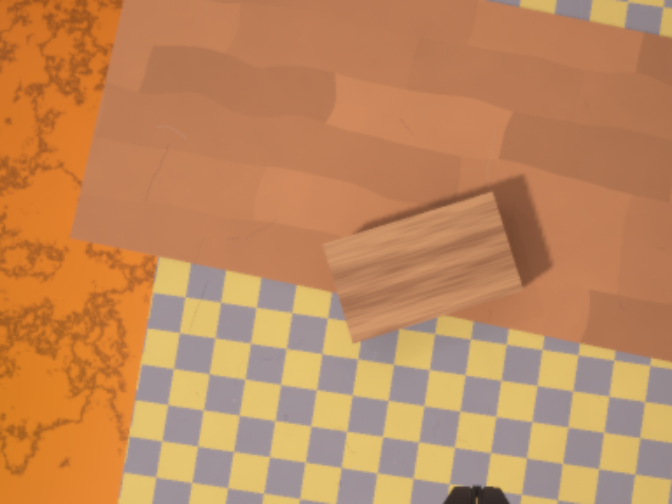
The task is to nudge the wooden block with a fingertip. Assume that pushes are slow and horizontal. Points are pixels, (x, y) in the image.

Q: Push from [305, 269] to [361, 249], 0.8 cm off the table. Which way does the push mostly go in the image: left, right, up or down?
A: right

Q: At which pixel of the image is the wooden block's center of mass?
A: [425, 268]

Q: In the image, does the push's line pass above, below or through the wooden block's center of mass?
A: Above it

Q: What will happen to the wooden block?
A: It slides, and turns clockwise by about 10° (seen from above).
